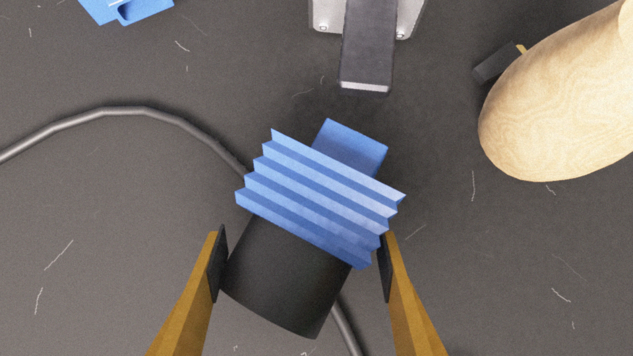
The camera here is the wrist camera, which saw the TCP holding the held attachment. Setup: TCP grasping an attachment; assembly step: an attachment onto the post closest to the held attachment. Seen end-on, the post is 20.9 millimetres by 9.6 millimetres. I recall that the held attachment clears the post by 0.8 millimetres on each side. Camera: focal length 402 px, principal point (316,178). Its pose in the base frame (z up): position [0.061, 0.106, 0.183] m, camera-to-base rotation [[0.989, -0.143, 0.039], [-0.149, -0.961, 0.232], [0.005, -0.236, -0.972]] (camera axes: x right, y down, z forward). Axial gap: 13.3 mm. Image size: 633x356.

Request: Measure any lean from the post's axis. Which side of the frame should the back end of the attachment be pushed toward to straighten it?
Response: Right
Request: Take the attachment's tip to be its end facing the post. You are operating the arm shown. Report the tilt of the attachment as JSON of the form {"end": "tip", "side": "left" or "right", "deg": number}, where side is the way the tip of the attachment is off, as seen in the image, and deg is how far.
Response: {"end": "tip", "side": "right", "deg": 22}
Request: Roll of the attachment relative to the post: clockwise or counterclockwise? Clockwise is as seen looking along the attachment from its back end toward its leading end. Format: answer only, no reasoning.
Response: Counterclockwise
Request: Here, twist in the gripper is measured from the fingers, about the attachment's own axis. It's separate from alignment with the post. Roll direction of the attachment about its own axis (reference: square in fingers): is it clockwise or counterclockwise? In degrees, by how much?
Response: 4° counterclockwise
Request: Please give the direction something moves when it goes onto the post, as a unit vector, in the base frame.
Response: [0.26, 0.97, 0.00]
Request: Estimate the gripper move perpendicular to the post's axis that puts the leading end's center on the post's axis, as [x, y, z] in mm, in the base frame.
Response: [0.0, 0.0, 13.6]
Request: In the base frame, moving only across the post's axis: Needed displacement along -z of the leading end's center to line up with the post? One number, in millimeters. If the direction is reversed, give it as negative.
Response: -14
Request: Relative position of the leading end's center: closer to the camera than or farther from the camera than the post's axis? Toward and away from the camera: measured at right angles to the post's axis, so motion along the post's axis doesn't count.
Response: Farther
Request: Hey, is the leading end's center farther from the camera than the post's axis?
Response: Yes
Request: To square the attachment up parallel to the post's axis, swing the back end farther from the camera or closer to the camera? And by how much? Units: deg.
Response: 1° closer
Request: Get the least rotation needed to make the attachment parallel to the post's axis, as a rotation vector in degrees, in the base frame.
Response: [-2, 1, 22]
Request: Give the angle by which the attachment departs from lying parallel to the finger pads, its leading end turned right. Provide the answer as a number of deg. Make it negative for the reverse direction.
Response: +28
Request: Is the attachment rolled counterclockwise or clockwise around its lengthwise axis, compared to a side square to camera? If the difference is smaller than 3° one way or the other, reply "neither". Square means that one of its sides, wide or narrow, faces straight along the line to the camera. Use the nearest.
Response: Counterclockwise
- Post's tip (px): (363,93)
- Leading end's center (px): (356,138)
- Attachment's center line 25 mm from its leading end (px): (328,191)
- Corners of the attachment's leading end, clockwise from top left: (326,116), (388,146), (384,157), (328,130)
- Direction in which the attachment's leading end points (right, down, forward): [0.47, -0.87, 0.17]
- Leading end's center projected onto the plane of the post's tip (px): (359,107)
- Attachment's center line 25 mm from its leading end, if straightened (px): (350,197)
